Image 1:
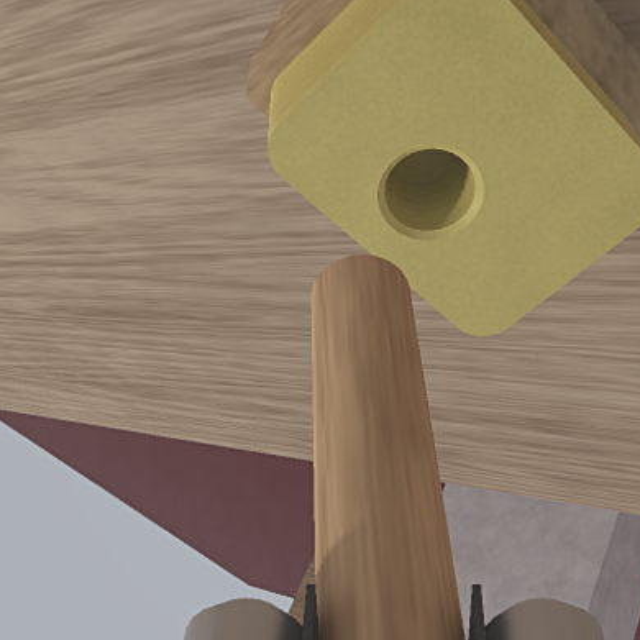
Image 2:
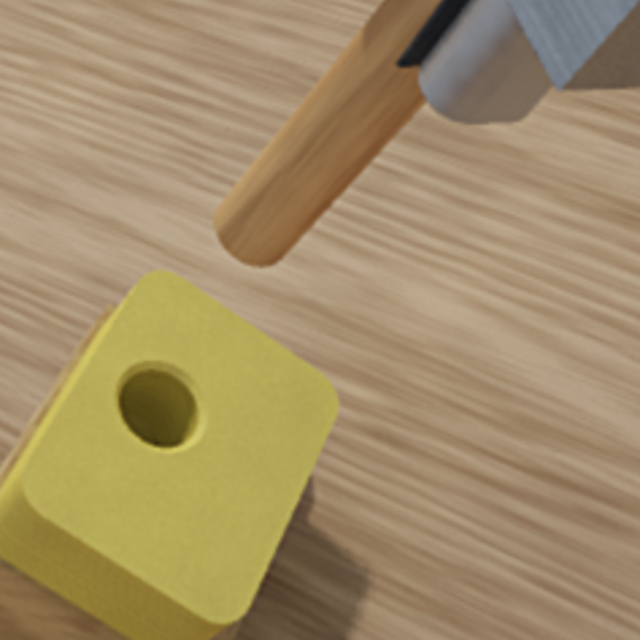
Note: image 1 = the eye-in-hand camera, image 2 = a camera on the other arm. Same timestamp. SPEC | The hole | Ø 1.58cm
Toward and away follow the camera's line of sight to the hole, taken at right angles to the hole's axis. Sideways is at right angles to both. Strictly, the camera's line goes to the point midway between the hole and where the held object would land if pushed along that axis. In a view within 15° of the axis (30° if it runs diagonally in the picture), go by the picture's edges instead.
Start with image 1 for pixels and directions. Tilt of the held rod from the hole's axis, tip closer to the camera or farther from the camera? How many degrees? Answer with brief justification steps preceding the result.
If it were straight, the held rod would be seen about 34° from end-on
It's seen about 34° from end-on
Its tail end leans 34 - 34 = 0°
Answer: 0°
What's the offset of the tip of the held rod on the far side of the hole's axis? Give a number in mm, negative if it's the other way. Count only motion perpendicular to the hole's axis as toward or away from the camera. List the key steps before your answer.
Image 1: tip at (361,296), hole at (430,194)
Image 2: tip at (251,231), hole at (162,405)
Let g be the gap along the axis, d the offset away from image 1's camera, and s the offset to the right in image 1
s ≈ -12.9 mm
In image 1 it looks 11.4 mm out along the axis: 0.49 g + 0.87 d + 0.07 s = 11.4
In image 2 it looks 30.9 mm out along the axis: 0.57 g - 0.75 d - 0.34 s = 30.9
Solving: g = 37.4 mm, d = -6.9 mm
Answer: -6.9
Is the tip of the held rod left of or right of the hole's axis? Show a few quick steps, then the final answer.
Tip at (361,296), hole at (430,194)
Gap along the axis ≈ 37.7 mm
Pushed straight in, it lands at (350,170)
Its miss has a component of 76.1 px left
Scale that way ≈ 5.92 px/mm
Offset = 76.1 / 5.92 = 12.9 mm
Answer: Left
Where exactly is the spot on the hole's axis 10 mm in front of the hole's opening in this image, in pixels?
(437,223)
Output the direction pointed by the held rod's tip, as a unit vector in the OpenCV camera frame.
[-0.07, -0.60, 0.80]
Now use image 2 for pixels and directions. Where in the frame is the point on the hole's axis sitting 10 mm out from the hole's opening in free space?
(184,382)
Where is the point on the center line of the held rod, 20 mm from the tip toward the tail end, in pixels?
(307,165)
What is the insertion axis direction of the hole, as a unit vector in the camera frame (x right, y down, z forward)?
[-0.46, 0.42, 0.78]
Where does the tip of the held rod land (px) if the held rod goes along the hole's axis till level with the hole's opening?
(162,335)
